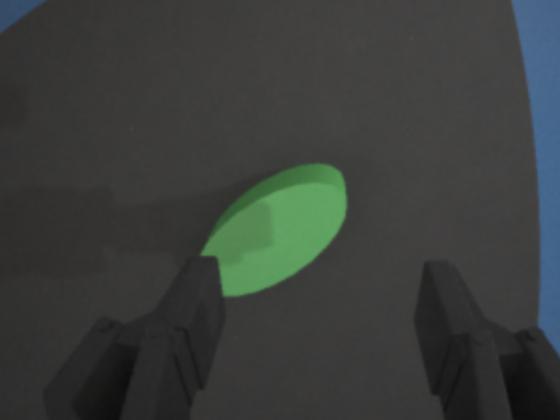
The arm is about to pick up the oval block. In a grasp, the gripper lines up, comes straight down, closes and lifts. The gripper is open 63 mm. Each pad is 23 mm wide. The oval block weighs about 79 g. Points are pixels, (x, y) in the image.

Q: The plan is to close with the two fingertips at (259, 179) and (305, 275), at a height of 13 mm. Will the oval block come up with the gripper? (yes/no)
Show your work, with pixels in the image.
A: Way in: clear.
The fingers overlap it by 13 mm from their tips.
Width at the pads: 48 mm
Once gripped, the pads press on it about 5° from head-on.
Weight: about 79 g
Center of mass: (268, 232), 9 mm horizontally from the middle of where it's gripped
The pads can hold that.
Answer: yes
